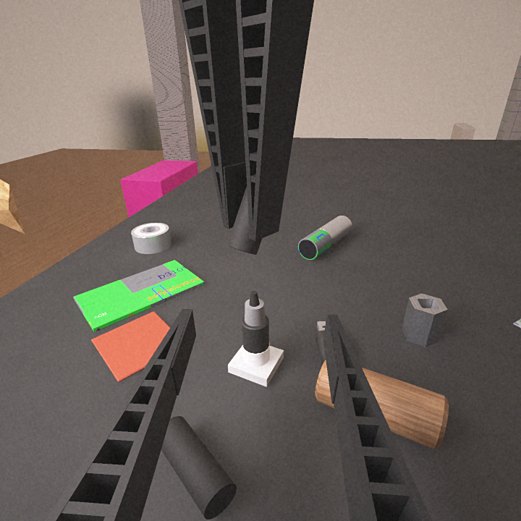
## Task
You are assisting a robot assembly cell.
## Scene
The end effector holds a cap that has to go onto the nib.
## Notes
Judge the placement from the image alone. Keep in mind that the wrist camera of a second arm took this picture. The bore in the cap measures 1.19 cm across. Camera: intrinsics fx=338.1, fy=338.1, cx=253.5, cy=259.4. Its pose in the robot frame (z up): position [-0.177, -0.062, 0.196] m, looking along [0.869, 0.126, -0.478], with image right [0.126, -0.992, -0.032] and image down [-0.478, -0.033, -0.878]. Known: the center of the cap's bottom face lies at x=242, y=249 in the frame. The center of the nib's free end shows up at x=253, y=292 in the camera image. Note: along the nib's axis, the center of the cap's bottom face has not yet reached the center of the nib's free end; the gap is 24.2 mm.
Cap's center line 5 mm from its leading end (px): x=245, y=240
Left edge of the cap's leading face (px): x=227, y=244
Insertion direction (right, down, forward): [0.03, 0.88, 0.48]
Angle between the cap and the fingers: 29.7°
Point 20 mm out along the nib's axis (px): x=252, y=258
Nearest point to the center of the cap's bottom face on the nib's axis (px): x=252, y=251
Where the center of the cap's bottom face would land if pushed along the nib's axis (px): x=244, y=290

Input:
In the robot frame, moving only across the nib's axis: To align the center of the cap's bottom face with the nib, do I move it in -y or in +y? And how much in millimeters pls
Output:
-y, 5 mm

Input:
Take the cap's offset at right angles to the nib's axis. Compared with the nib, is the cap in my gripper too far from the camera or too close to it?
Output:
It's too far from the camera.

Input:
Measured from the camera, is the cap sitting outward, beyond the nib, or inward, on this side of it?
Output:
Outward

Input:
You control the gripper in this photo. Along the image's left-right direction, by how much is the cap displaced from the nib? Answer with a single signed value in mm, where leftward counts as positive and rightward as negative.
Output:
+5 mm

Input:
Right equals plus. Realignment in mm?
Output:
5 mm

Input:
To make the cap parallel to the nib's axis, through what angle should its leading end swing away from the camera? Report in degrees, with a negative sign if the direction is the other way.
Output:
+21.2

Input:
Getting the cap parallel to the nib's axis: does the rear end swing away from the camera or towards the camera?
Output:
Towards

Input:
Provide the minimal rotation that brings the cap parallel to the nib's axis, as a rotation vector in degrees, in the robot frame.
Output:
[-18, -24, 0]

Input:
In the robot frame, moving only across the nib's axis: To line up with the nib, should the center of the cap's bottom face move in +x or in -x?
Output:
-x

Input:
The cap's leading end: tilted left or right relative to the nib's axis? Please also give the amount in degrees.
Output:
Left, 21.2°
